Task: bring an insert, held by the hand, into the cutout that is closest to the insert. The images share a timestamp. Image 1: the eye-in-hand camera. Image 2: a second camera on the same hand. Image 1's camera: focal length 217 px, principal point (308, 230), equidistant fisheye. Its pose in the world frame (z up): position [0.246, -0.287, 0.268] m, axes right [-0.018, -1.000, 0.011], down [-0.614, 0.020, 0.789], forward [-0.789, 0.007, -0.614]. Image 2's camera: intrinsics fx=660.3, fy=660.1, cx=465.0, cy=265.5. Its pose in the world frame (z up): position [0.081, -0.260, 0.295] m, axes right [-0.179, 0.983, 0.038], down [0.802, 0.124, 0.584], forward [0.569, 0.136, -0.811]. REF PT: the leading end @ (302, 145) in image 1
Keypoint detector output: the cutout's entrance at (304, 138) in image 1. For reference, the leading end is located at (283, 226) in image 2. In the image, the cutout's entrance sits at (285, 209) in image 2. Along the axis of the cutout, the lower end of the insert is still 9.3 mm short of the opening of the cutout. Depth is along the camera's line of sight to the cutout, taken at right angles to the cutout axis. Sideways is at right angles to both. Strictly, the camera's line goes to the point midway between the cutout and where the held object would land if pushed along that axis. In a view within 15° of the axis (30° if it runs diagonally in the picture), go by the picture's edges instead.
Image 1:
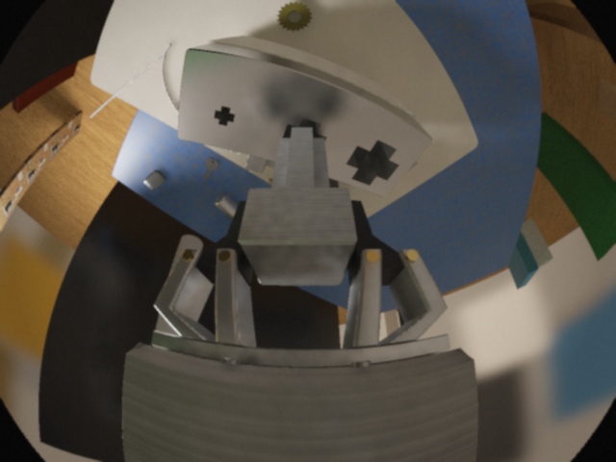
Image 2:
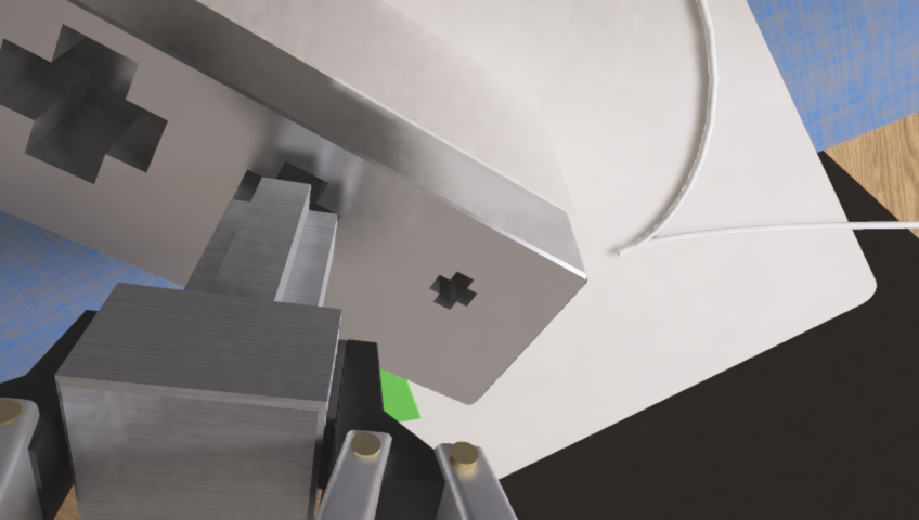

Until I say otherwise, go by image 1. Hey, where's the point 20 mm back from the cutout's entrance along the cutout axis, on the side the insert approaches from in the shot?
(304, 154)

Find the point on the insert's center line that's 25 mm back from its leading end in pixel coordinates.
(301, 171)

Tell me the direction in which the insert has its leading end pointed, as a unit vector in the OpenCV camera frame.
[0.00, -0.82, 0.57]

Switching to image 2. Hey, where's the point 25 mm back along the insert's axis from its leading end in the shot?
(264, 281)

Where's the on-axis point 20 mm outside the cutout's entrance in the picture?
(270, 251)

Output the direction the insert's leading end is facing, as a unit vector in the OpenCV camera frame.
[-0.06, -0.54, 0.84]

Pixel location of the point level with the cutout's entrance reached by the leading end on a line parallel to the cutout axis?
(290, 208)

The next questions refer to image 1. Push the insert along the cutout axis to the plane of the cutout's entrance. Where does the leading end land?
(302, 139)

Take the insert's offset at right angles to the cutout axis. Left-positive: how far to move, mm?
-1.1 mm

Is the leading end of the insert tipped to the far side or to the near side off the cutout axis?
Near side

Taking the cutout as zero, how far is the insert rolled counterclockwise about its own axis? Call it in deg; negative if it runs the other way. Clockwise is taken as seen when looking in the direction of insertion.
22

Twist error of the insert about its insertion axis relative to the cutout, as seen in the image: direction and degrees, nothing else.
counterclockwise 22°

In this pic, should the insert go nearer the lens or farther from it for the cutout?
Nearer

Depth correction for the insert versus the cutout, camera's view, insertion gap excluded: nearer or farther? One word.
nearer
